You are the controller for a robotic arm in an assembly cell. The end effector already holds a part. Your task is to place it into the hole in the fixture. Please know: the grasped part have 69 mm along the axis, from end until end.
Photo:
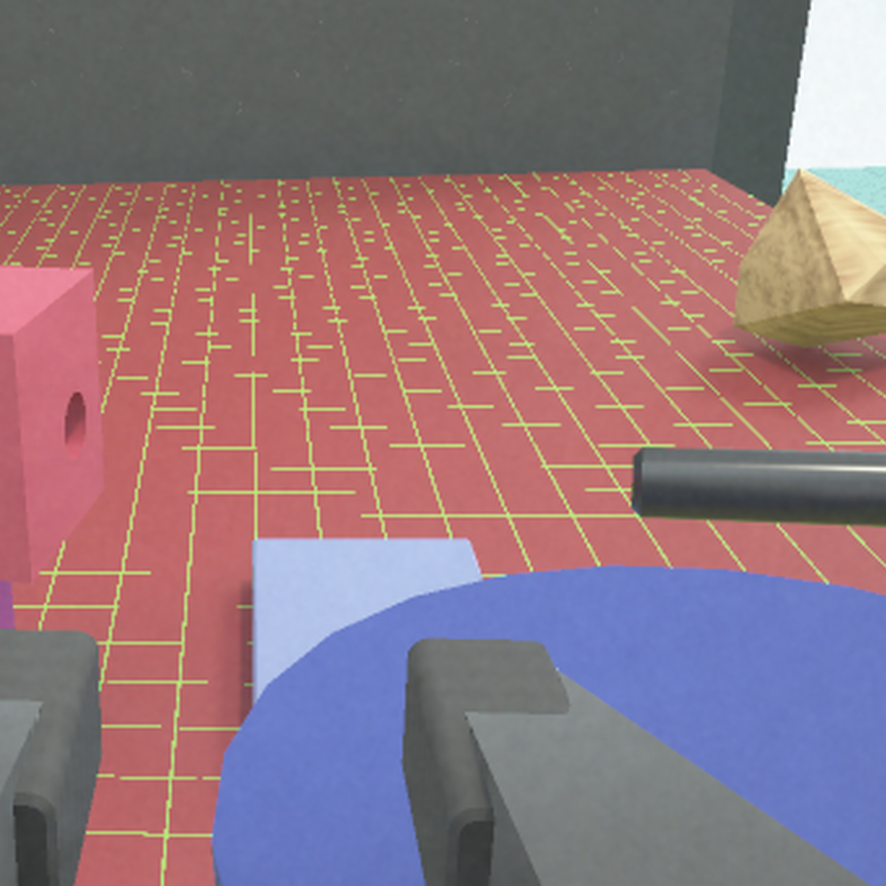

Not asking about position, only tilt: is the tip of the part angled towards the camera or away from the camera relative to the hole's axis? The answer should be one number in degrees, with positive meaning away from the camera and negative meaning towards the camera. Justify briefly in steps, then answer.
Tip at (632, 482)
20 mm back along its center line: (800, 487)
If it were straight, that would be at (797, 494)
The difference has a component of 2.5 px towards the camera
At about 1.66 px/mm, that's 2.5 / 1.66 = 1.5 mm
Its tail end leans asin(1.5 / 20) = 4° that way, so its tip points away from the camera
=> 4

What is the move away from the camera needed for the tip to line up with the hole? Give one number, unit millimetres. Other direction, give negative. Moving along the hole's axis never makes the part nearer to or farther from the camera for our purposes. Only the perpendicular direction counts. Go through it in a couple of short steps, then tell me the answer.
Tip at (632, 482), hole at (75, 425)
Gap along the axis ≈ 80.0 mm
Pushed straight in, it lands at (62, 440)
Its miss has a component of 12.4 px towards the camera
Scale that way ≈ 2.14 px/mm
Offset = 12.4 / 2.14 = 5.8 mm
=> 5.8

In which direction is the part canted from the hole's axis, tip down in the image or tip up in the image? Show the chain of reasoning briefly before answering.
Tip at (632, 482)
20 mm back along its center line: (800, 487)
If it were straight, that would be at (797, 494)
The difference has a component of 7.6 px up in the image
At about 7.83 px/mm, that's 7.6 / 7.83 = 1.0 mm
Its tail end leans asin(1.0 / 20) = 3° that way, so its tip points down in the image
=> Down
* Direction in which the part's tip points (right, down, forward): [-0.94, -0.03, 0.35]
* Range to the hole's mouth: 20.2 cm
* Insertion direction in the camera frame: [-0.96, -0.08, 0.27]
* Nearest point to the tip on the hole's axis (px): (629, 464)
